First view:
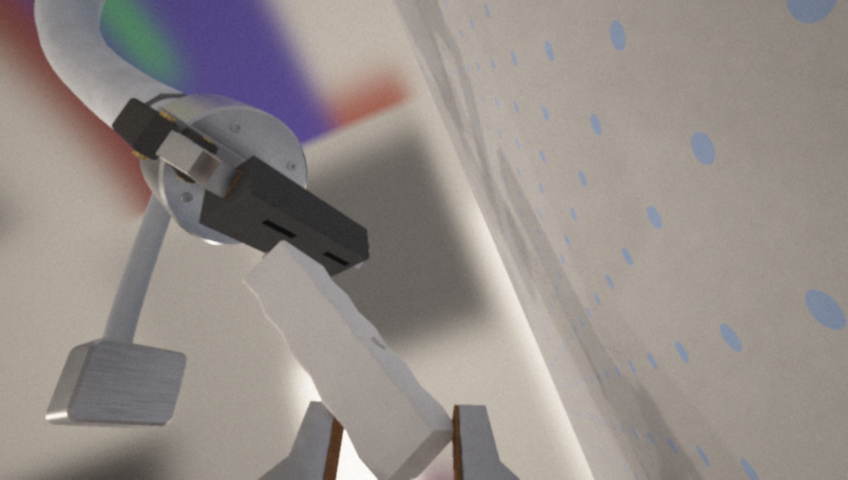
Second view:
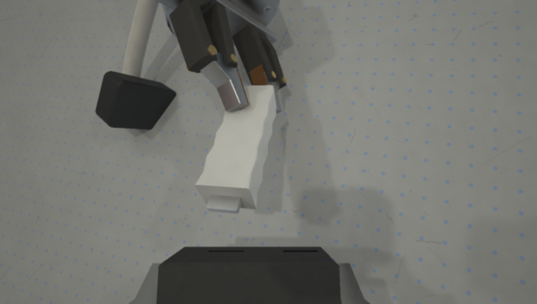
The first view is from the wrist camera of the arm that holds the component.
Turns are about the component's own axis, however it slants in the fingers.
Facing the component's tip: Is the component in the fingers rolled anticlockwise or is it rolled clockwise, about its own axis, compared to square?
clockwise

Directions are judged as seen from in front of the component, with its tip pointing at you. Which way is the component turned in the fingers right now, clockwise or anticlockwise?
clockwise

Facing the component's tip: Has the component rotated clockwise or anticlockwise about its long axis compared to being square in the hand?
clockwise

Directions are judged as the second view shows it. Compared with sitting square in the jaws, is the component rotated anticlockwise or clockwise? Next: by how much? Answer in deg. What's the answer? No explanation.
26° clockwise

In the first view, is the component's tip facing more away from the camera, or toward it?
away
